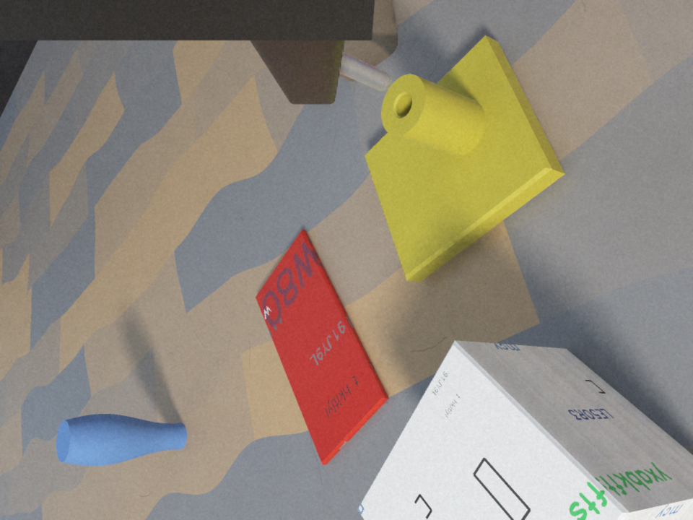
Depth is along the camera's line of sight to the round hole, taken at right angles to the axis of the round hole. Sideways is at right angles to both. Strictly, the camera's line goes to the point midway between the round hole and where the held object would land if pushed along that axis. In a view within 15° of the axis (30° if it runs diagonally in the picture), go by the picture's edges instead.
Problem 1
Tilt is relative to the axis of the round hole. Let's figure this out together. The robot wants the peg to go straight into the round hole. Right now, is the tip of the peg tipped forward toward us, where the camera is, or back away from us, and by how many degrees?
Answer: Forward toward us, 3 degrees.

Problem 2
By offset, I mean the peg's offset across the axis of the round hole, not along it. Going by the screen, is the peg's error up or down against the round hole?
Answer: The error is up on the screen.

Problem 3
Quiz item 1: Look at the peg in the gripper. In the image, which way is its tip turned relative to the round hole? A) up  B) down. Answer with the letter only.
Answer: B
